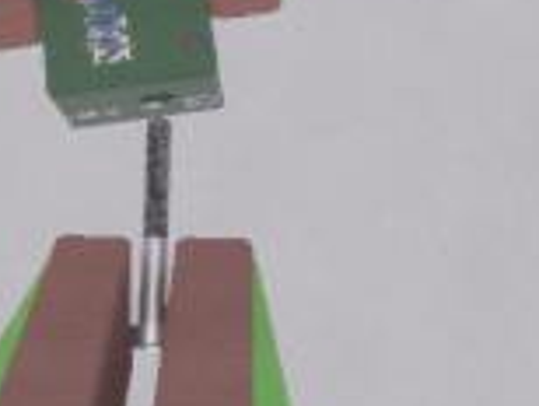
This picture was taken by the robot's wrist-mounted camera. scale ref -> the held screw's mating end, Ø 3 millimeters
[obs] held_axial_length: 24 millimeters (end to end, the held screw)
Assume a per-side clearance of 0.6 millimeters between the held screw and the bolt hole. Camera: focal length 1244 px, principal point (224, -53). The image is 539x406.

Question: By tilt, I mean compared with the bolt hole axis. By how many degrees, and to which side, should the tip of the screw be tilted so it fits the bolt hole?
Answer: 9° to the left
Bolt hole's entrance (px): (157, 98)
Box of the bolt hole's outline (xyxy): [139, 93, 175, 103]
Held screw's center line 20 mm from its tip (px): (152, 307)
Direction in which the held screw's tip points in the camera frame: [0.02, -0.91, 0.42]
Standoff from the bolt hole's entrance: 3.4 mm
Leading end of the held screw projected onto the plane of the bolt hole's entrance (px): (156, 91)
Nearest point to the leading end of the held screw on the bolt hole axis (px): (160, 127)
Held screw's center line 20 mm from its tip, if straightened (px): (181, 307)
